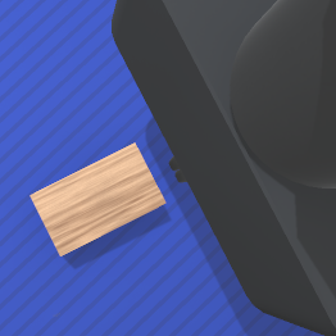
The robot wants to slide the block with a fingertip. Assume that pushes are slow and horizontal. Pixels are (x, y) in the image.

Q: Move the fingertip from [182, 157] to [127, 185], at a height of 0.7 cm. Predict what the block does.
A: It slides along with almost no turn.

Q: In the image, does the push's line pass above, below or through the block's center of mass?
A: Through it

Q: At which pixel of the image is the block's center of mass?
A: [95, 201]

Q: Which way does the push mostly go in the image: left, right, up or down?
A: left
